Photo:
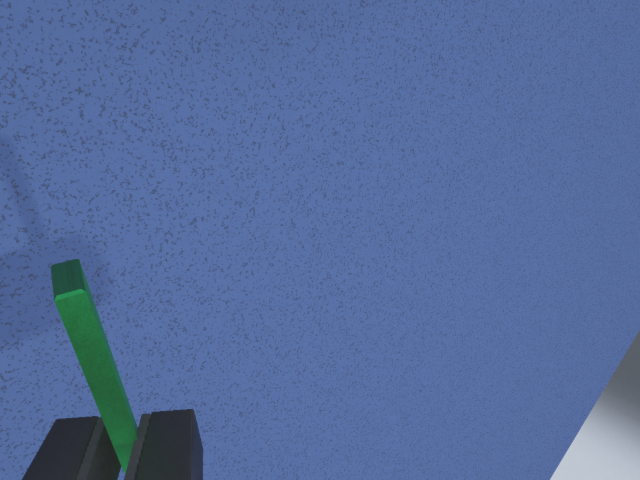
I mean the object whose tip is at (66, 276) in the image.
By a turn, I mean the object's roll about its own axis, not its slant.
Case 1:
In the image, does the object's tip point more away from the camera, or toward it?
Toward

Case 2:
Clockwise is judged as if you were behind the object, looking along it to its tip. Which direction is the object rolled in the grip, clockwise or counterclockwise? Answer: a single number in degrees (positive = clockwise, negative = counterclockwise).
24
